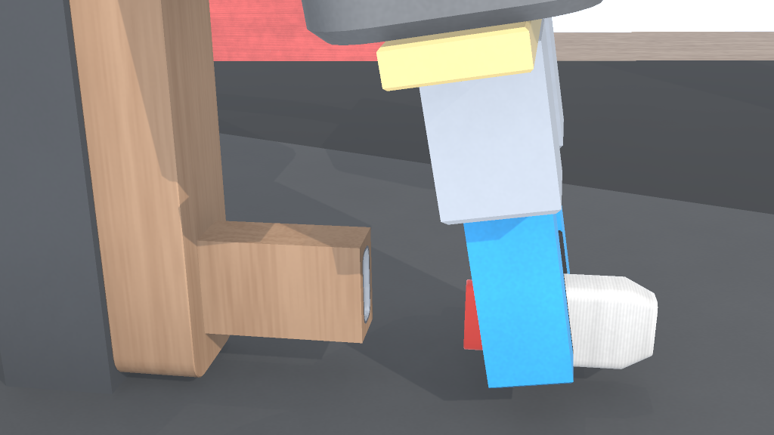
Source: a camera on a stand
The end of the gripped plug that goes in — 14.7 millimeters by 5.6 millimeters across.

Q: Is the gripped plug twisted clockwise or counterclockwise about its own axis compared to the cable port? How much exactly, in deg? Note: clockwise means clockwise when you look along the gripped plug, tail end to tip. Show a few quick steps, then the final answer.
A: Across its tip, its midline runs from [463, 346] to [466, 282]
Matched to the cable port, that would run from [463, 346] to [466, 282]
So it's rolled about 0°
Answer: 0°

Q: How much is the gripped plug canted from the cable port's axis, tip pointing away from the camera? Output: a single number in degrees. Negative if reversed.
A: -4

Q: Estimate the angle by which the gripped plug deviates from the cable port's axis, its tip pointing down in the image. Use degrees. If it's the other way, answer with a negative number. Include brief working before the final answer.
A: Tip at [465, 314]
30 mm back along its center line: [612, 322]
If it were straight, that would be at [613, 322]
The difference has a component of 0.5 px up in the image
At about 4.93 px/mm, that's 0.5 / 4.93 = 0.1 mm
Its tail end leans asin(0.1 / 30) = 0° that way
Answer: 0

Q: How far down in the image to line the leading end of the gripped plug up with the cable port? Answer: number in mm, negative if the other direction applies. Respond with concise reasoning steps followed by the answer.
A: Tip at [465, 314], cable port at [366, 284]
Gap along the axis ≈ 20.7 mm
Pushed straight in, it lands at [366, 308]
Its miss has a component of 24.1 px down in the image
Scale that way ≈ 4.78 px/mm
Offset = 24.1 / 4.78 = 5.0 mm
Answer: -5.0

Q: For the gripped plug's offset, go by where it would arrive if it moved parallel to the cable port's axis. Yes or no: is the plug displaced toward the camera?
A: No

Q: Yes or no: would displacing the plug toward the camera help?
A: Yes

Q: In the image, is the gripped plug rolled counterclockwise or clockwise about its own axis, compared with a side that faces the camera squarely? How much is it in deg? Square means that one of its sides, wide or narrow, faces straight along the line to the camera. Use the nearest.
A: 26° counterclockwise

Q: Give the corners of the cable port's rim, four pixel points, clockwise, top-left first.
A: [368, 244], [370, 311], [364, 324], [362, 256]

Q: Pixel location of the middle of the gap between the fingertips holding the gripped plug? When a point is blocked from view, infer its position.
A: [534, 341]

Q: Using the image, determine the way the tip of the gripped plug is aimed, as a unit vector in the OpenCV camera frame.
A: [-0.99, -0.04, 0.09]
